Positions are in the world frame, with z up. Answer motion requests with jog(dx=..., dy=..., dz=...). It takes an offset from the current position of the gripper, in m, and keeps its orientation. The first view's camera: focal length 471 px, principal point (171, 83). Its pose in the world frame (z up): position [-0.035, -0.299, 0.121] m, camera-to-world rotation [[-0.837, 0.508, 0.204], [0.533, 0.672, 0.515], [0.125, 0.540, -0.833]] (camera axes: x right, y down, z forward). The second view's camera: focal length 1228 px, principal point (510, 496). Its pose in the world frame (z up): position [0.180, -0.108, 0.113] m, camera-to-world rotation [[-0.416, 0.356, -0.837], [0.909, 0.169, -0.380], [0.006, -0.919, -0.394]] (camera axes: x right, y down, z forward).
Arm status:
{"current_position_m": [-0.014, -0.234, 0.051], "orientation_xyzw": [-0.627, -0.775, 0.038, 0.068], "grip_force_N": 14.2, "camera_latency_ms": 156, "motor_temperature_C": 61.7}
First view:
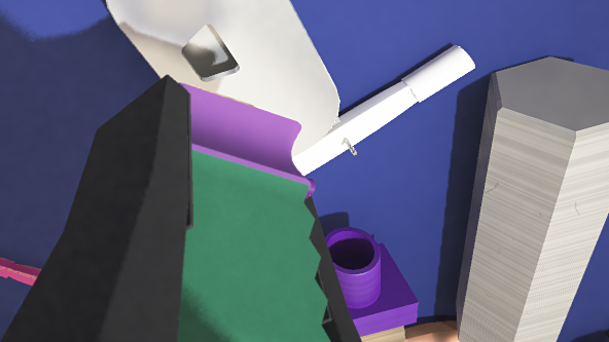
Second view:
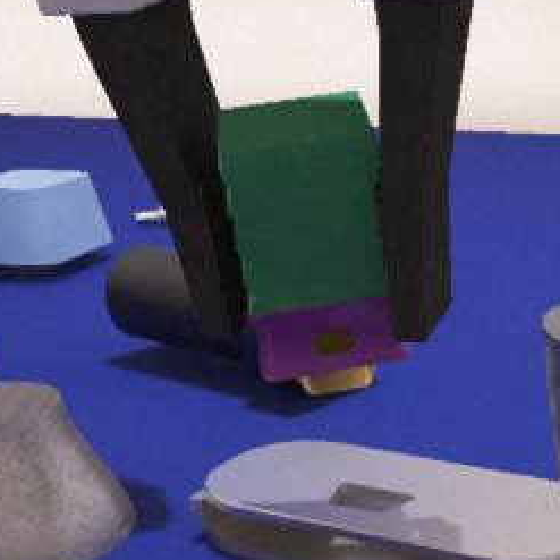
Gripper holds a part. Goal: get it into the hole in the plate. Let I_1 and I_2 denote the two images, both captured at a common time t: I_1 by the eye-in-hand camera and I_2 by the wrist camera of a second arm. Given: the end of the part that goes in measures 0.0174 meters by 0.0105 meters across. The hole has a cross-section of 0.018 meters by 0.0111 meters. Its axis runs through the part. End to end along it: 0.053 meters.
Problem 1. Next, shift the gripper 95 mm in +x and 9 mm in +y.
jog(dx=0.095, dy=0.009, dz=0.000)
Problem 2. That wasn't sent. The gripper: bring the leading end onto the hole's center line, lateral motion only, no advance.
jog(dx=-0.002, dy=0.004, dz=0.000)
